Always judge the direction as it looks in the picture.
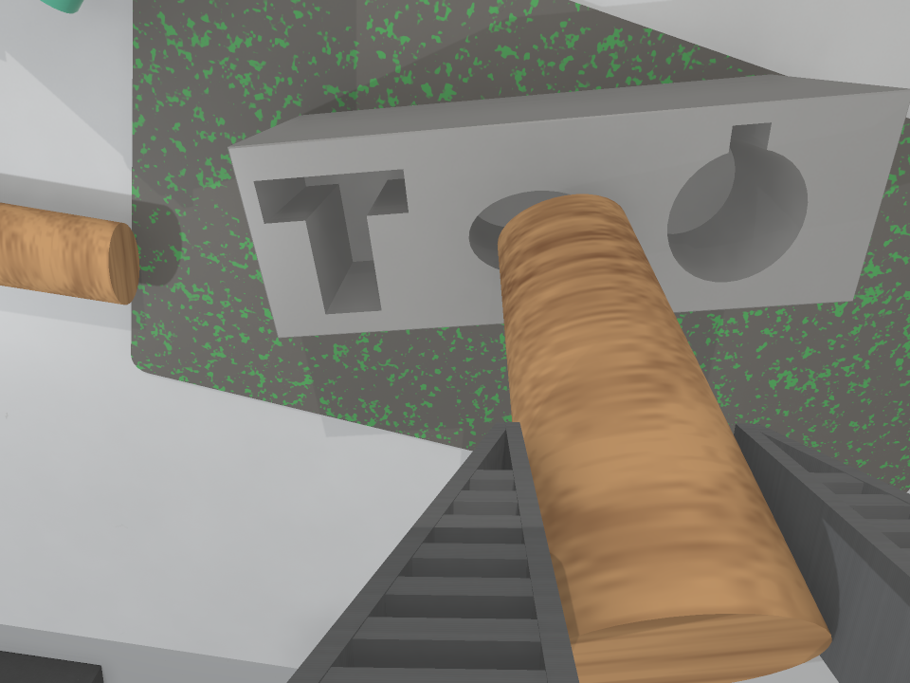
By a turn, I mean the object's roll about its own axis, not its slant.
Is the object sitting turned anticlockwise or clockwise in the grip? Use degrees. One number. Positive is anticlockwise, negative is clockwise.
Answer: 16
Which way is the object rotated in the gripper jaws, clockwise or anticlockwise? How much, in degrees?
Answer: 16° anticlockwise
